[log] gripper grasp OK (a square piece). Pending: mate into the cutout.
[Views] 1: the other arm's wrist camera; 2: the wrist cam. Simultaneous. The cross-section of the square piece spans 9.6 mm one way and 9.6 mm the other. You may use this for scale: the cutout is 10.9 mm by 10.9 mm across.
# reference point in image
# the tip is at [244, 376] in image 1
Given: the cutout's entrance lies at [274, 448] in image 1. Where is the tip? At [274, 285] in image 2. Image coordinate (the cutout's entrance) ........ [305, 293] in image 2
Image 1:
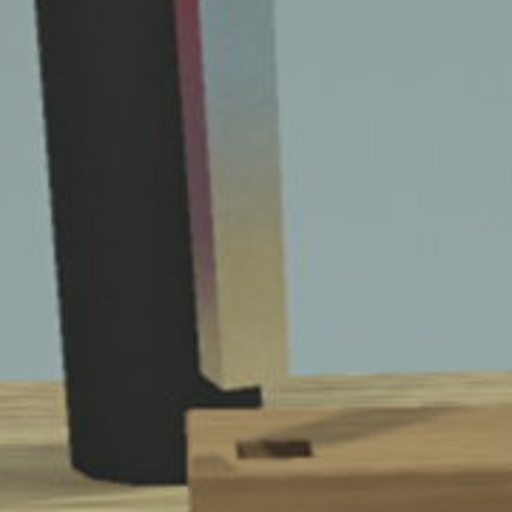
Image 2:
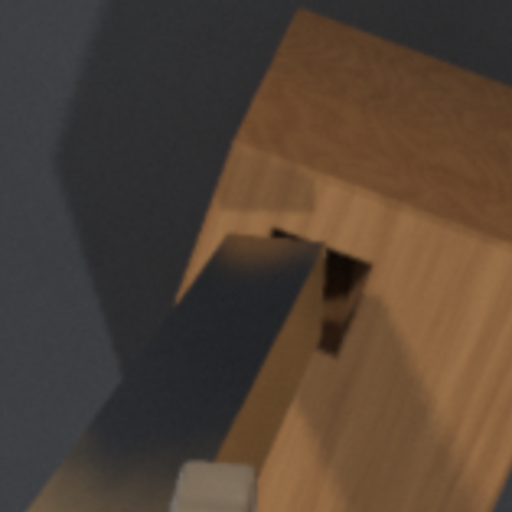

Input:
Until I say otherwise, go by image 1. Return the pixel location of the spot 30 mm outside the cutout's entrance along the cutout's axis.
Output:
[271, 237]

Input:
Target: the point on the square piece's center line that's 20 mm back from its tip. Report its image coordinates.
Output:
[236, 230]

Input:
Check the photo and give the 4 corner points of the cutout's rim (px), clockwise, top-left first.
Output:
[235, 440], [307, 438], [315, 457], [238, 459]

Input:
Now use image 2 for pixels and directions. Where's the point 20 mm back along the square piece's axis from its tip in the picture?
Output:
[234, 355]

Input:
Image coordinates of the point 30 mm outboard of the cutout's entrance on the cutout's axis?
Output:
[272, 418]

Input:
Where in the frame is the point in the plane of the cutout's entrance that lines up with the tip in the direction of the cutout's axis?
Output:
[286, 245]

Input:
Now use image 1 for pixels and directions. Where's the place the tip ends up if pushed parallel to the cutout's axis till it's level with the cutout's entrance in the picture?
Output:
[246, 455]

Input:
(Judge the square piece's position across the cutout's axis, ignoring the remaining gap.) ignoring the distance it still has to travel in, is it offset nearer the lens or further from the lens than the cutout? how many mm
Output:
nearer the lens, 3.8 mm

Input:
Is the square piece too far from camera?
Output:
No

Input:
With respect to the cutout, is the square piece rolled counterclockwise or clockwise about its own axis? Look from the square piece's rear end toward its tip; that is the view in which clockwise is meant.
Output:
counterclockwise

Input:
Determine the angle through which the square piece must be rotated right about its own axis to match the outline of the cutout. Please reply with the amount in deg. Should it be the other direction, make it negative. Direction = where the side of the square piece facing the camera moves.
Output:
-17.3

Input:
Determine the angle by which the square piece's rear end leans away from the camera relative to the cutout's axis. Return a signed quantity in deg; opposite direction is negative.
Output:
-4.4

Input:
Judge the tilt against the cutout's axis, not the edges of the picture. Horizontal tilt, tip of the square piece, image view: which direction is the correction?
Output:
Left

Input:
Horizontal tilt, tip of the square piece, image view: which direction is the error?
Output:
Right

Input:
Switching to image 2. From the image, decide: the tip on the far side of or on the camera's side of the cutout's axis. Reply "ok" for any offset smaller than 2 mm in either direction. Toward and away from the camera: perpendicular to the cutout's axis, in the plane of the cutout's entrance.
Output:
camera's side
